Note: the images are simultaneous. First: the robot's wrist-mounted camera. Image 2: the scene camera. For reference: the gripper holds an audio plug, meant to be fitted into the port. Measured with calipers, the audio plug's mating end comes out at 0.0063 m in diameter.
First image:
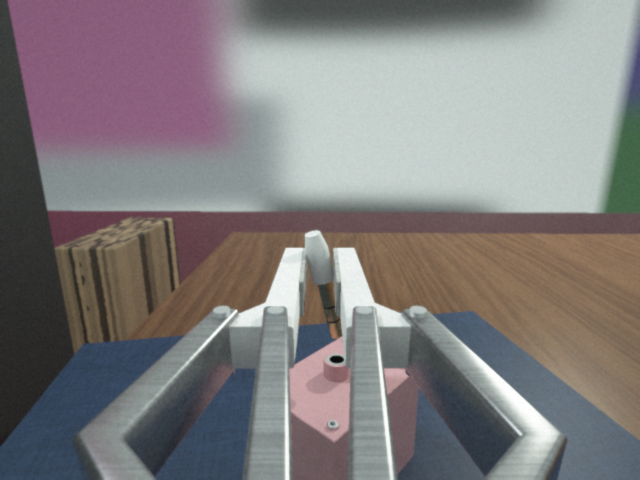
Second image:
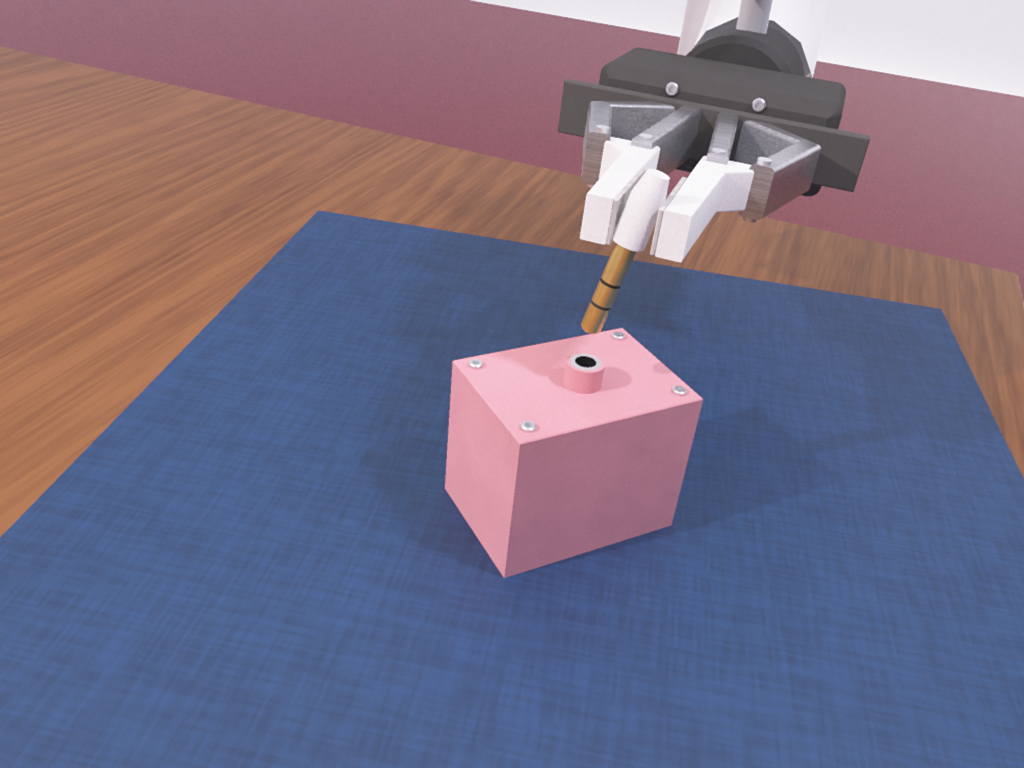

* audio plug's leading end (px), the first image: [337, 335]
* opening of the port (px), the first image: [336, 359]
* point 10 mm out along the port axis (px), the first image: [336, 340]
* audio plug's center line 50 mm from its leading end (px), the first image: [313, 236]
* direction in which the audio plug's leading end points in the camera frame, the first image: [0.22, 0.91, 0.36]
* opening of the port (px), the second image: [585, 361]
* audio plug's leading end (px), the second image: [589, 330]
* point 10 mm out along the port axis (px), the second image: [590, 334]
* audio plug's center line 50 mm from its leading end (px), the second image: [656, 178]
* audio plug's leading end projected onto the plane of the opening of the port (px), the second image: [584, 363]
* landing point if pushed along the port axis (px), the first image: [337, 358]
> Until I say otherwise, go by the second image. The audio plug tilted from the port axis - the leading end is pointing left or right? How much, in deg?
left, 13 degrees
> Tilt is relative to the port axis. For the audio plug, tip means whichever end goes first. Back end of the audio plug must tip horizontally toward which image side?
Left
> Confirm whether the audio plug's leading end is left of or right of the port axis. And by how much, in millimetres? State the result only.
left, 0.4 mm
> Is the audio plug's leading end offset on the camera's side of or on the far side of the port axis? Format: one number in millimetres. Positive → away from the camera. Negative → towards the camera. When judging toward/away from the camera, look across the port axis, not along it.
-0.8
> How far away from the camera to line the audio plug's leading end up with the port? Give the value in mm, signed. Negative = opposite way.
+0.8
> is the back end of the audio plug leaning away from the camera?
yes
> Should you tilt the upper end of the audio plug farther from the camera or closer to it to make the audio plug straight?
closer
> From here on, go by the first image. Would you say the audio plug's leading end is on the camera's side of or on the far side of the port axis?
far side
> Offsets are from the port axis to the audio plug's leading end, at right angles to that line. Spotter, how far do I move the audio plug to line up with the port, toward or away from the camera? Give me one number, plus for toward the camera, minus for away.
+0.9 mm
